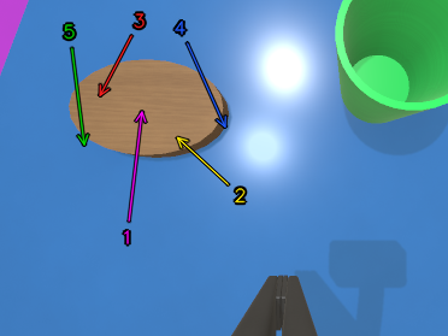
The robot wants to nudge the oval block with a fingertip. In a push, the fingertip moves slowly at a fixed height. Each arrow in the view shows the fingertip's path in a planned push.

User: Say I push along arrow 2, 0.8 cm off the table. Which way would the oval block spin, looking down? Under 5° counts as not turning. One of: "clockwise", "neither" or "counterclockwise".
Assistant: neither
